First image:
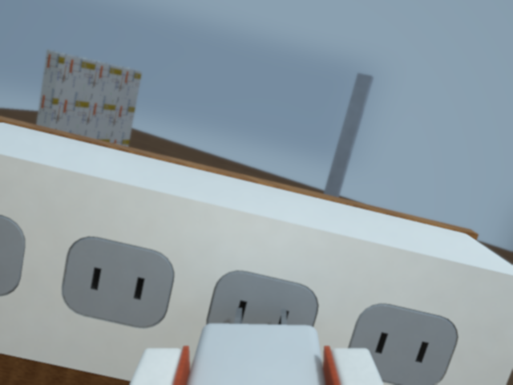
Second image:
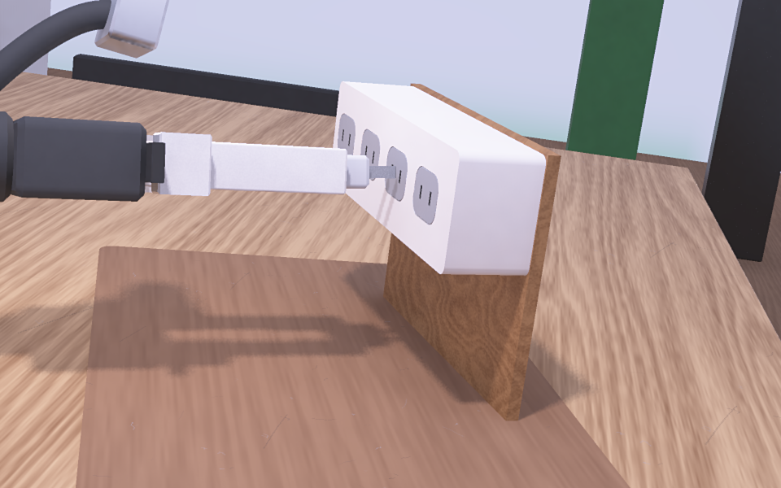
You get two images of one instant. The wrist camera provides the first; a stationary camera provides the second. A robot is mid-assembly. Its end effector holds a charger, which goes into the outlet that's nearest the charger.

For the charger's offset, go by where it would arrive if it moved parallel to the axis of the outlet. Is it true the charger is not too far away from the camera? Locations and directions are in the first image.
Yes
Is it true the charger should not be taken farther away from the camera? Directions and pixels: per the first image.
No
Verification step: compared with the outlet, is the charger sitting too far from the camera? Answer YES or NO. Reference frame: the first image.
NO
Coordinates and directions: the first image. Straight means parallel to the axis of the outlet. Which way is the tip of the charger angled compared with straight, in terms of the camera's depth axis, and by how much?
Toward the camera, 2°
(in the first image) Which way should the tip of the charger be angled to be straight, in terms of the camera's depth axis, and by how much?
Away from the camera, 2°
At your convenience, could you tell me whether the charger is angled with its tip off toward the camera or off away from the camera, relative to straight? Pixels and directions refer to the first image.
Toward
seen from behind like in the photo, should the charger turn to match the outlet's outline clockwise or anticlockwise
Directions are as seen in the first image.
clockwise
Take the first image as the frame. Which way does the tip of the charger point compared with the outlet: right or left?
Right
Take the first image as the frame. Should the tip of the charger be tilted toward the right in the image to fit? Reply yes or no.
no
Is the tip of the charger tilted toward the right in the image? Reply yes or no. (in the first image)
yes
